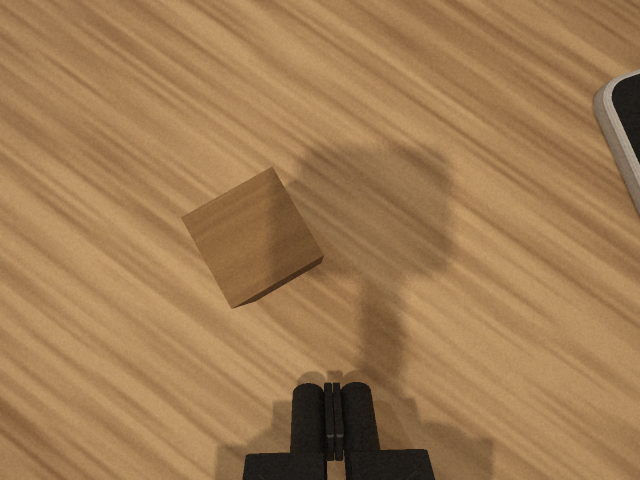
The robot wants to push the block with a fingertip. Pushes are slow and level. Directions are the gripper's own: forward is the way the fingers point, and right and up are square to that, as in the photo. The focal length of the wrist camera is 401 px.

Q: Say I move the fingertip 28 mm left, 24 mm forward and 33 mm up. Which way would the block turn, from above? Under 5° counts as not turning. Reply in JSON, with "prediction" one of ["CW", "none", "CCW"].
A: {"prediction": "CW"}

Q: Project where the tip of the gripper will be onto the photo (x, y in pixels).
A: [246, 272]

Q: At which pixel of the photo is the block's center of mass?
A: [262, 244]

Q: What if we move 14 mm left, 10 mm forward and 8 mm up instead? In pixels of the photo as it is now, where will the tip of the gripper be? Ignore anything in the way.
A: [290, 354]

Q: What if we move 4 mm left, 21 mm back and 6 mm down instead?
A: [322, 465]
